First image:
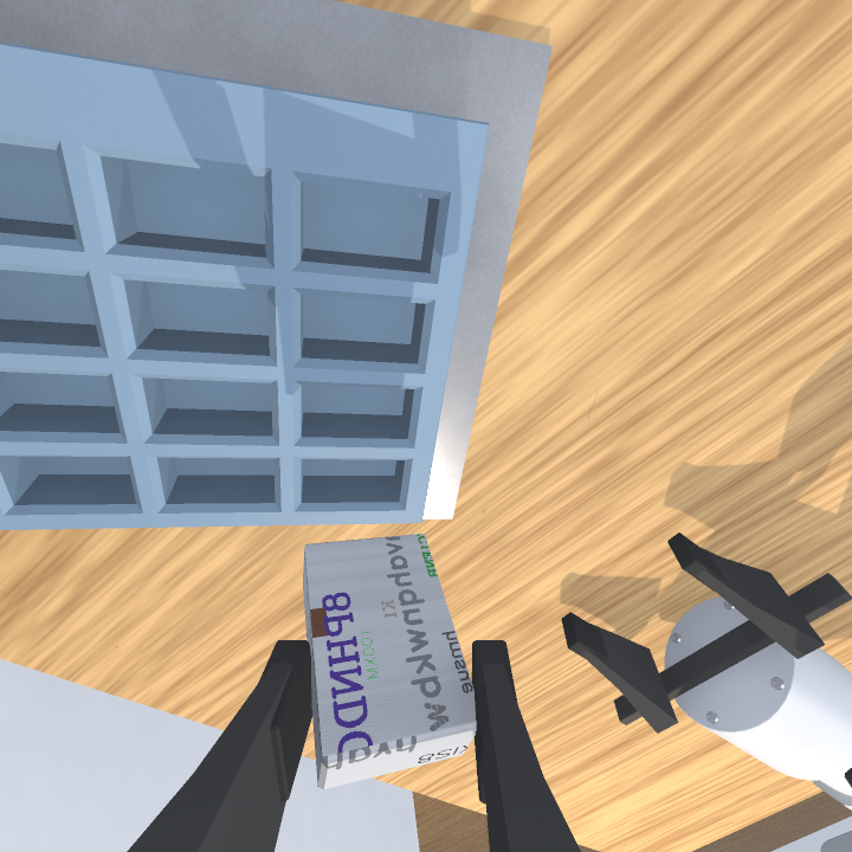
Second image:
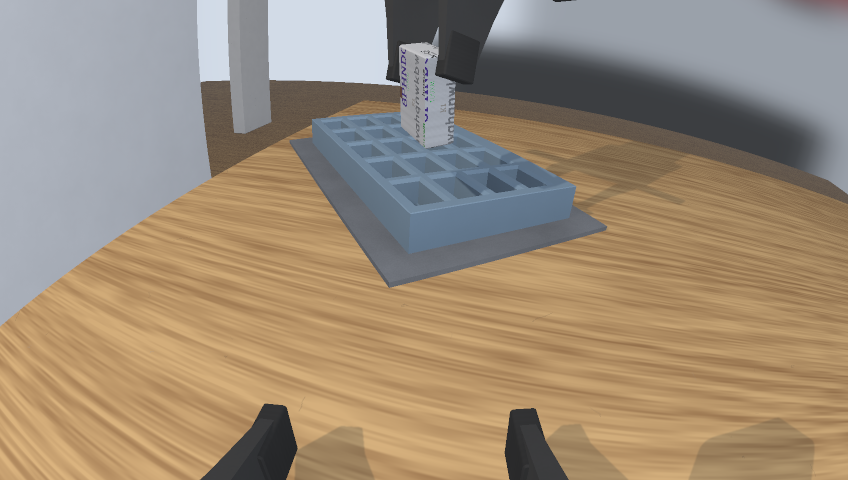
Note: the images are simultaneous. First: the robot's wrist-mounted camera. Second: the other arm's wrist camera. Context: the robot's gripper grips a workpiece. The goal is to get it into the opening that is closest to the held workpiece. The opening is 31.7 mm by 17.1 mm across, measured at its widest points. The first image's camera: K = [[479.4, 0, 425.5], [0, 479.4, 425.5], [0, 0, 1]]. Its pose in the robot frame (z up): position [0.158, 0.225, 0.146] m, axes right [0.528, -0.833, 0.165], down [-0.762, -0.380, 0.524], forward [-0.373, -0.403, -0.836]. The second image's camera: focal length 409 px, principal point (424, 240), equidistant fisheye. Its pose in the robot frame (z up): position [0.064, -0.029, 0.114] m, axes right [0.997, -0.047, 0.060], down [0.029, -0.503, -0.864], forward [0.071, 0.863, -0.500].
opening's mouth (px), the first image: (352, 485)
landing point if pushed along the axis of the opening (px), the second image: (422, 190)
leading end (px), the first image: (363, 555)

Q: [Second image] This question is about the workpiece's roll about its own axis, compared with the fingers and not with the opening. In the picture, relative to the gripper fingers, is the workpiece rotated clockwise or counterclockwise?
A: It's rotated clockwise.
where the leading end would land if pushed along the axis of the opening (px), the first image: (357, 480)
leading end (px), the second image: (426, 135)
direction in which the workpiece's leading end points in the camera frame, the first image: [-0.25, -0.63, 0.74]
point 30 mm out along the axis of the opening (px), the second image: (421, 137)

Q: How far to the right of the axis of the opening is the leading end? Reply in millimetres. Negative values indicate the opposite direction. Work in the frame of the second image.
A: +2.3

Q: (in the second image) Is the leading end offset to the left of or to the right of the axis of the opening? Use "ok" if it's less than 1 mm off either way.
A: right

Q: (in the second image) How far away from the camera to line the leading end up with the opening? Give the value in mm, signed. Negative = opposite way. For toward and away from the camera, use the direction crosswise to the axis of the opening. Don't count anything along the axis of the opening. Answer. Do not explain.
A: +0.3

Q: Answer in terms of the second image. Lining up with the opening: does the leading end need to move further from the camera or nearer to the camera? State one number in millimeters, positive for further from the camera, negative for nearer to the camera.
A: +0.3
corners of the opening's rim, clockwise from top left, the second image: (392, 181), (419, 178), (446, 199), (417, 203)

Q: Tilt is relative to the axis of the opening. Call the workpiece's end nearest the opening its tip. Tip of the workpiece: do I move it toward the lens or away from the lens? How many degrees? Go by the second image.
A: Toward the lens, 9°

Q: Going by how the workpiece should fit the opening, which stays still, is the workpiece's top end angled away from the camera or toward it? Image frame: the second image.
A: The top end is angled 9 degrees toward the camera.
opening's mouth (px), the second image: (418, 189)
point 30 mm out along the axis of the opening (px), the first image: (357, 557)
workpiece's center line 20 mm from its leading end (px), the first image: (376, 627)

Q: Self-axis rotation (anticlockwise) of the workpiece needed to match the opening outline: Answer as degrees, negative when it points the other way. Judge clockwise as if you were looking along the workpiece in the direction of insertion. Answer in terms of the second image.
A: +2
